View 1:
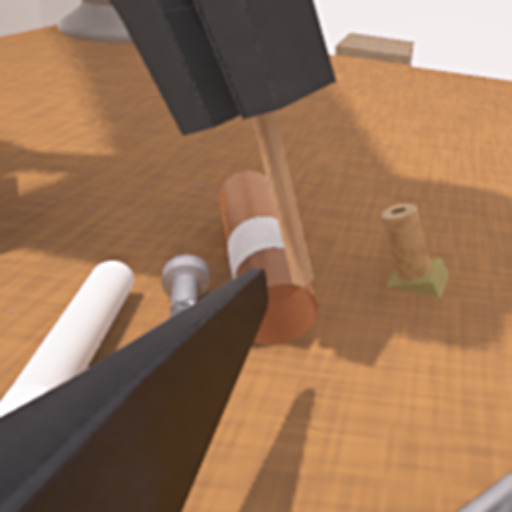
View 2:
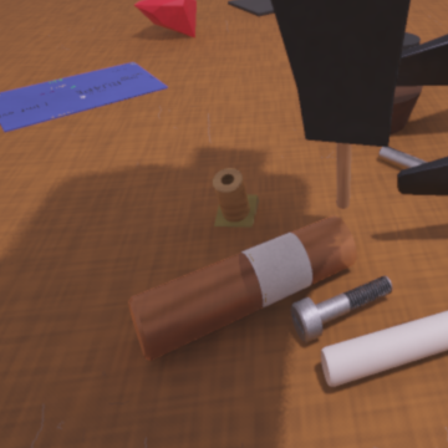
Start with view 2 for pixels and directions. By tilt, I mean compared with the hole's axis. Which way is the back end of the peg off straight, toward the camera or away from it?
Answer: Away from the camera, by 5.3°.
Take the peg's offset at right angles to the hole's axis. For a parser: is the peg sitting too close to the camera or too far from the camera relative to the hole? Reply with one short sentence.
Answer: It is too close to the camera.
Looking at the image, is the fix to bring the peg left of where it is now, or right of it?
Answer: The fix is to bring it left.
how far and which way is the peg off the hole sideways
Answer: 39 mm right
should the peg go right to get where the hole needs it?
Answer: no
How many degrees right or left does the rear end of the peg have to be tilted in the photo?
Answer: 1.9° left.
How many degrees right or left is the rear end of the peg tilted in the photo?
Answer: 1.9° right.
